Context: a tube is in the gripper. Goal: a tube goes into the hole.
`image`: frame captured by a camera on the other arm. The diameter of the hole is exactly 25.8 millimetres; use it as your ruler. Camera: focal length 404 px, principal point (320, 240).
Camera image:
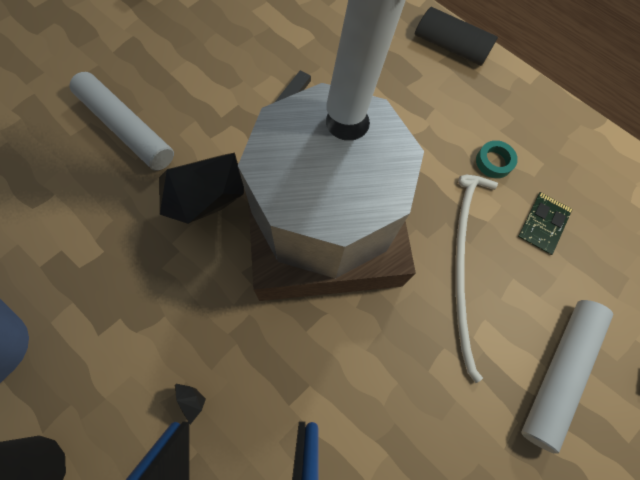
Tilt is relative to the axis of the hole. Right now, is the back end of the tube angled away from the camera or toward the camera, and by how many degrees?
Away from the camera, 5 degrees
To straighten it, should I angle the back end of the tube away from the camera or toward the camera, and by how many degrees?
Toward the camera, 5 degrees
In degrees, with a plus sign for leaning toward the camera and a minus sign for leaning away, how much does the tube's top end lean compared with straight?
-5°
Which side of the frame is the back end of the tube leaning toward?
Right
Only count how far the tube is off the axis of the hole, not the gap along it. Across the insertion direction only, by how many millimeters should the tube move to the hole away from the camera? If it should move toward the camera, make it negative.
-1.5 mm
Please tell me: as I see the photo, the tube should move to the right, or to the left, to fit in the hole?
To the right
